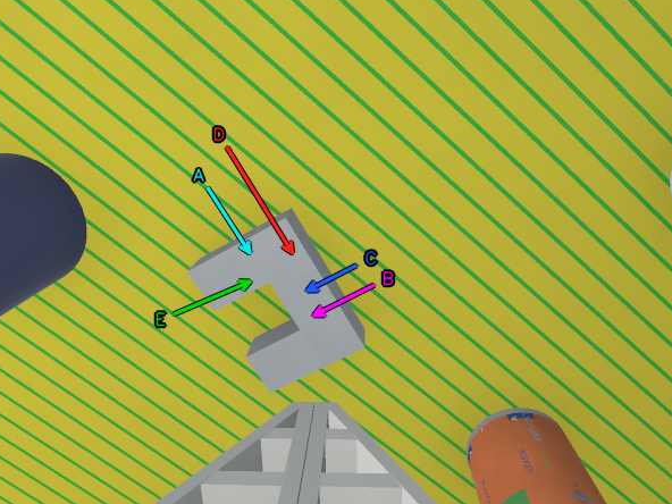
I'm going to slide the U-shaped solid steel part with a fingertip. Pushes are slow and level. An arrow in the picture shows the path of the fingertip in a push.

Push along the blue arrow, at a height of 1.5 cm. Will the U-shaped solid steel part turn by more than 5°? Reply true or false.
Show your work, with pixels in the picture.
The push goes from (355, 265) to (307, 290).
In the picture, it goes mostly left.
The center of mass is at (286, 298).
The push's line passes through the center of mass.
Pushing left, through the center of mass, slides it with almost no turn.
Answer: false
